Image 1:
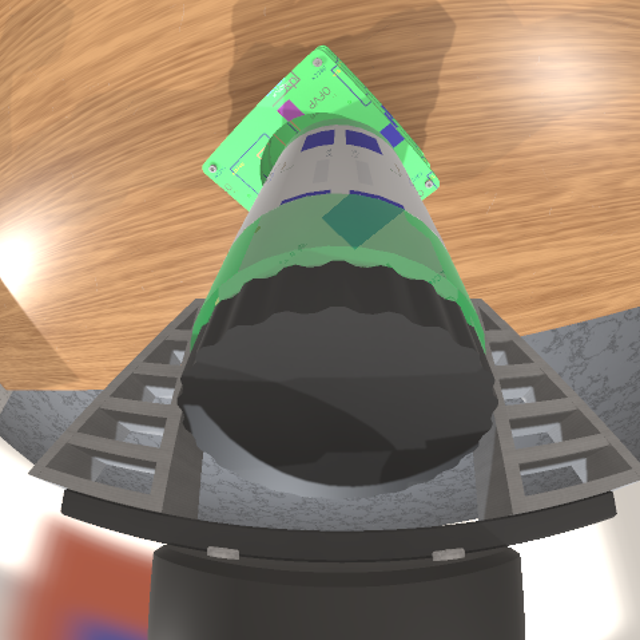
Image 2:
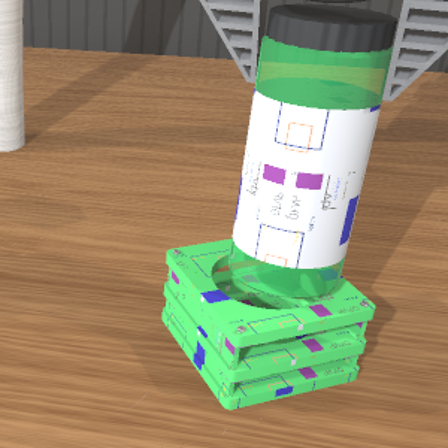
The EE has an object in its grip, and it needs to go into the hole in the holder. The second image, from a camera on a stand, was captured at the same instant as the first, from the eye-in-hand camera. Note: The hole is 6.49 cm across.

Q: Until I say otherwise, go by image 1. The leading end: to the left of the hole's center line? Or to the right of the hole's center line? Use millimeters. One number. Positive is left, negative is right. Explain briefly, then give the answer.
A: Leading end at (338, 179), hole at (322, 174)
Gap along the axis ≈ 6.1 mm
Pushed straight in, it lands at (338, 175)
Its miss has a component of 16.8 px right
Scale that way ≈ 1.95 px/mm
Offset = 16.8 / 1.95 = 8.6 mm
Answer: -8.6

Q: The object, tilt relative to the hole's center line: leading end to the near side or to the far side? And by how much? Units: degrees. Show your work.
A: Leading end at (338, 179)
50 mm back along its center line: (338, 220)
If it were straight, that would be at (338, 229)
The difference has a component of 8.6 px to the near side
At about 2.28 px/mm, that's 8.6 / 2.28 = 3.8 mm
Its back end leans asin(3.8 / 50) = 4° that way, so its leading end points to the far side
Answer: 4° to the far side
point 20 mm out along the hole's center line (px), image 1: (320, 189)
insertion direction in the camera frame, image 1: [0.00, -0.59, 0.80]
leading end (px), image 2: (282, 272)
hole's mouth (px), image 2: (266, 277)
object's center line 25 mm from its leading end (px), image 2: (290, 233)
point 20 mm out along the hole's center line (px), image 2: (271, 248)
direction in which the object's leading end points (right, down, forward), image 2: [-0.04, 0.87, 0.49]
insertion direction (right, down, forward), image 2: [0.00, 0.84, 0.55]
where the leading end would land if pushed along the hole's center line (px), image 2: (280, 281)

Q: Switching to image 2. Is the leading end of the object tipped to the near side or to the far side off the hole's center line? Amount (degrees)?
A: 4° to the near side
